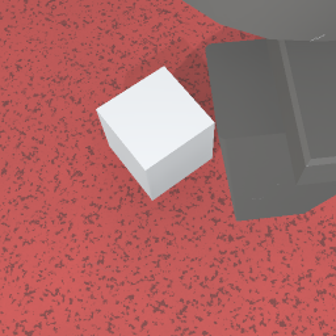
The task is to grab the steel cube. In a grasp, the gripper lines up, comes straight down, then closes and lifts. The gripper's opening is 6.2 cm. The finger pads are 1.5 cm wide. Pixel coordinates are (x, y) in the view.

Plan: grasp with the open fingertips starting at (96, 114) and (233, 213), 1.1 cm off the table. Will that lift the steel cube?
Yes.
